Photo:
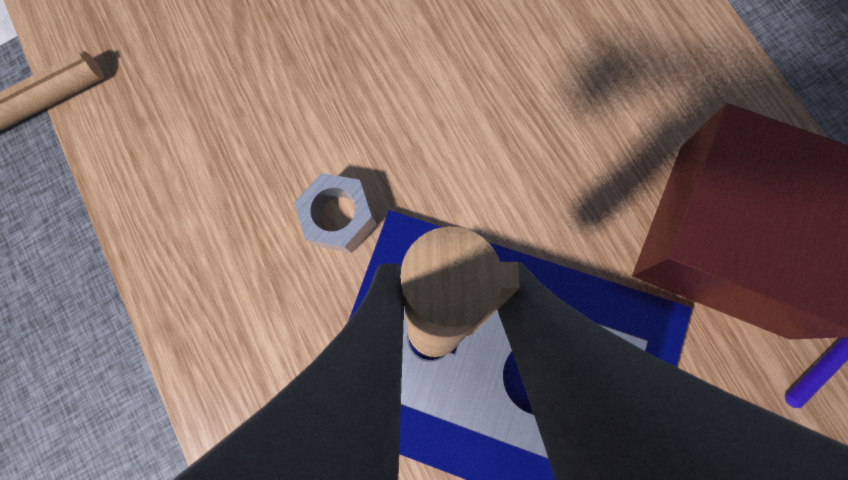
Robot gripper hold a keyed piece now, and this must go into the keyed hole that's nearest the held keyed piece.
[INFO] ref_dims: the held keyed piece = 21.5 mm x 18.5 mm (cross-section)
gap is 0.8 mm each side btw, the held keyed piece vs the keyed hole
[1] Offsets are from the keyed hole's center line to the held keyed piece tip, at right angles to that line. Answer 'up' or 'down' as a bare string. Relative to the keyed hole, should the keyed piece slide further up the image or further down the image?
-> down
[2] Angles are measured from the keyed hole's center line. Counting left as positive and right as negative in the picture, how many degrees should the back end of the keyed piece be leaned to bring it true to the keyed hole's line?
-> 5.2°
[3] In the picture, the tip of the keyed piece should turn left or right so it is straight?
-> right
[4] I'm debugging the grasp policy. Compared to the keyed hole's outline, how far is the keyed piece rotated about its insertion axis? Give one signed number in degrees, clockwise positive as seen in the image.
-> -20.1°
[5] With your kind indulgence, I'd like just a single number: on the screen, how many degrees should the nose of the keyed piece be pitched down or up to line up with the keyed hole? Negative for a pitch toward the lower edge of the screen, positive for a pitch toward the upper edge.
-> +3.5°
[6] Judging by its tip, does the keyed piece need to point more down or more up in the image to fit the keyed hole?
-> up
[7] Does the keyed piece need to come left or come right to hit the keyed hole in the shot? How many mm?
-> Left, 6.6 mm
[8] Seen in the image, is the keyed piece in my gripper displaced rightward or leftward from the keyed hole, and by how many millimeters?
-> Rightward, 6.6 mm
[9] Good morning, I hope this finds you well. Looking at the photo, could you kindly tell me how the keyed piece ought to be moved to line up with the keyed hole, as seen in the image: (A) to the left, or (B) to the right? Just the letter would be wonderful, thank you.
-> A
